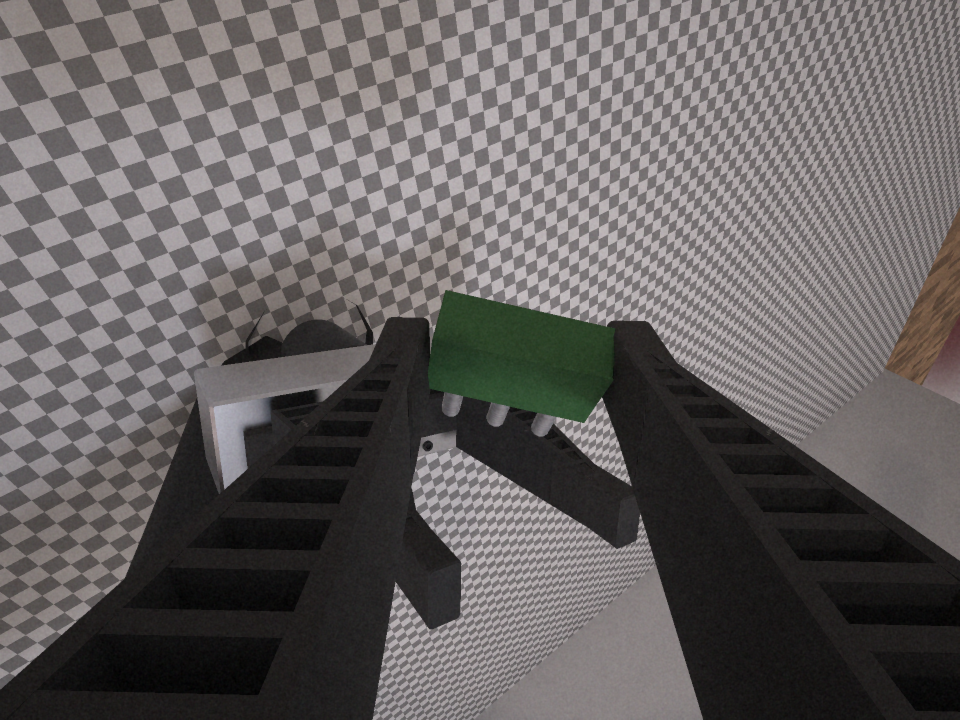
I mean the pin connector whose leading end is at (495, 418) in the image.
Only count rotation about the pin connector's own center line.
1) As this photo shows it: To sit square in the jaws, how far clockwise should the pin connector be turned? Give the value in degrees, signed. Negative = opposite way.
-9

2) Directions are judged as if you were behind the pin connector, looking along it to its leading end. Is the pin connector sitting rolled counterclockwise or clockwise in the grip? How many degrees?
9° clockwise

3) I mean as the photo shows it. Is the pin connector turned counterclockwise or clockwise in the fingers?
Clockwise

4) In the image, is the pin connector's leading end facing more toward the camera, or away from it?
Away

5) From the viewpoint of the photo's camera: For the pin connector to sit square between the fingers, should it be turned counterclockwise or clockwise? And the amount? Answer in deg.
9° counterclockwise
